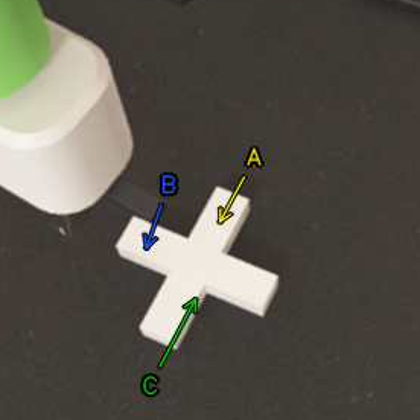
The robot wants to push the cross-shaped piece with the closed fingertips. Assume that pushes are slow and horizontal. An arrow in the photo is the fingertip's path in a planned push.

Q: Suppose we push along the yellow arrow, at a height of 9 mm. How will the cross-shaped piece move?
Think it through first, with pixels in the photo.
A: The push goes from [244, 176] to [220, 221].
In the photo, it goes mostly down.
The center of mass is at [197, 265].
The push's line passes through the center of mass.
Pushing down, through the center of mass, slides it with almost no turn.
Answer: It slides along with almost no turn.
